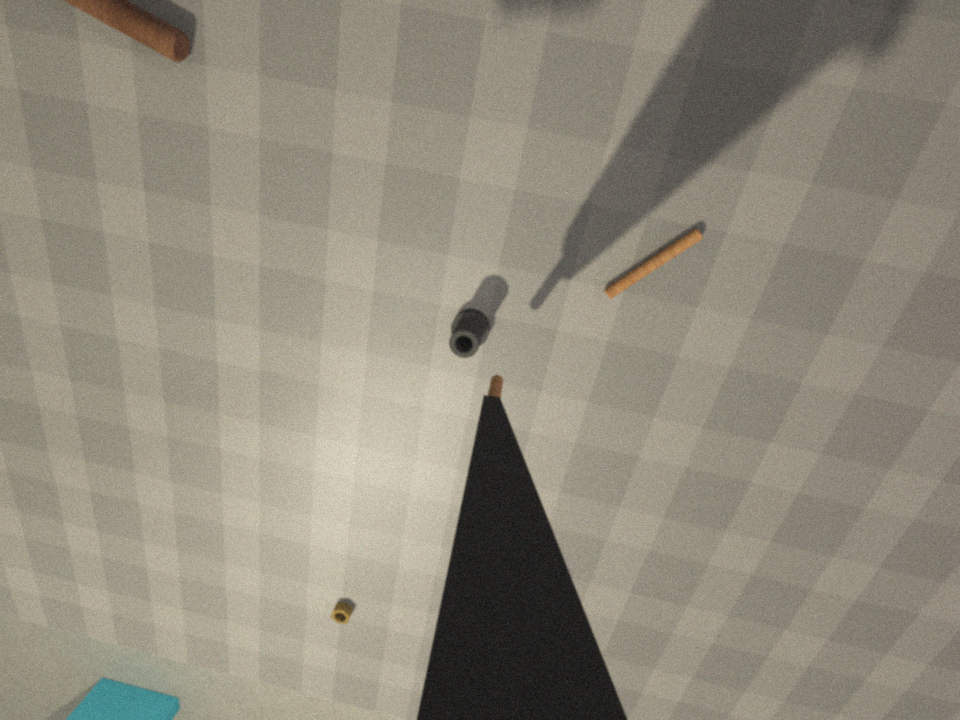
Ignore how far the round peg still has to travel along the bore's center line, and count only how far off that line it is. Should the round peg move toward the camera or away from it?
toward
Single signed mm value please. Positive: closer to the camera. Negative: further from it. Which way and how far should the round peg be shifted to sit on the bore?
6.7
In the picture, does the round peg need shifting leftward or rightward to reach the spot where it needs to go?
It needs shifting leftward.
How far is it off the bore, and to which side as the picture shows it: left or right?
14.5 mm to the right
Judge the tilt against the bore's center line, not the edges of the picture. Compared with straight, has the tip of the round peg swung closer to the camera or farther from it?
closer
